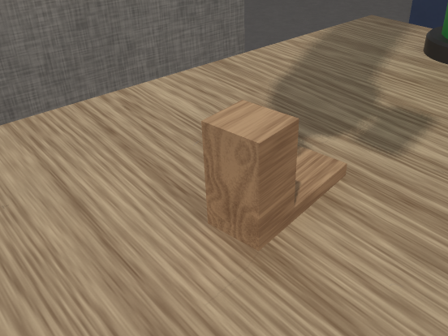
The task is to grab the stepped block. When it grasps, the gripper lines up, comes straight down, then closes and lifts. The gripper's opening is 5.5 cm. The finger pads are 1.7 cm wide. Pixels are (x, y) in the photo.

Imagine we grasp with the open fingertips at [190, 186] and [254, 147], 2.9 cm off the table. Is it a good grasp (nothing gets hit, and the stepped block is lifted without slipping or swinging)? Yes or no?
Yes
